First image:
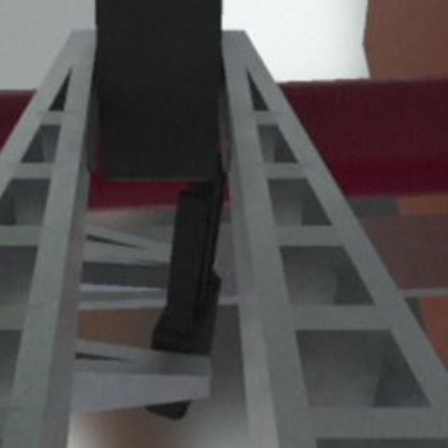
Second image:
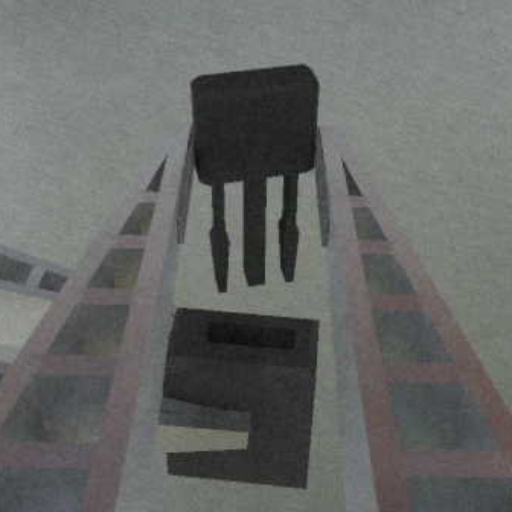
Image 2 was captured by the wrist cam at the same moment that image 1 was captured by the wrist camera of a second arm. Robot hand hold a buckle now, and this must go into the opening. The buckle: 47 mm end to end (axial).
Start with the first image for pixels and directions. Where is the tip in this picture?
[205, 173]

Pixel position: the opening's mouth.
[162, 128]

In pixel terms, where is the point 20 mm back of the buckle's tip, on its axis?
[193, 267]

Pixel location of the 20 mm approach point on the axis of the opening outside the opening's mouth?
[162, 226]

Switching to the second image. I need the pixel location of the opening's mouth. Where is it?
[250, 335]

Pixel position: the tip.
[254, 279]

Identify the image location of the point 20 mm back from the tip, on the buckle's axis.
[254, 203]

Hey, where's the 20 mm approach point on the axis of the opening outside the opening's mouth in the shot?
[251, 258]

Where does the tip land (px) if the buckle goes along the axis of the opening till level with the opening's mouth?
[253, 311]

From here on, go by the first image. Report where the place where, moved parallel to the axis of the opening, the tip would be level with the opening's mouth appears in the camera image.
[206, 128]

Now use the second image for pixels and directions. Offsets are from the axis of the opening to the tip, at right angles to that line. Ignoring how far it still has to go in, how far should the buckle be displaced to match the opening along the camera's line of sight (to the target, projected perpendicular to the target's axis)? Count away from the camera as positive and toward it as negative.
-7 mm

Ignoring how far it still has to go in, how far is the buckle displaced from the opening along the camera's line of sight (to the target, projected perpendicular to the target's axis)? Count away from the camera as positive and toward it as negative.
+7 mm

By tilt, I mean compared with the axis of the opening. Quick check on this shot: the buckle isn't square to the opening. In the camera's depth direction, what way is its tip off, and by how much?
Away from the camera, 5°

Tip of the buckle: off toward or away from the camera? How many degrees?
Away, 5°

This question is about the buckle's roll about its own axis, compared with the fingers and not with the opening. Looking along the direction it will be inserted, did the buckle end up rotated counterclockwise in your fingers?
Yes

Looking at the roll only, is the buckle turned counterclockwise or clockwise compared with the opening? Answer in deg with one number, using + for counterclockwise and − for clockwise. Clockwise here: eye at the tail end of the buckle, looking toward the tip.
19
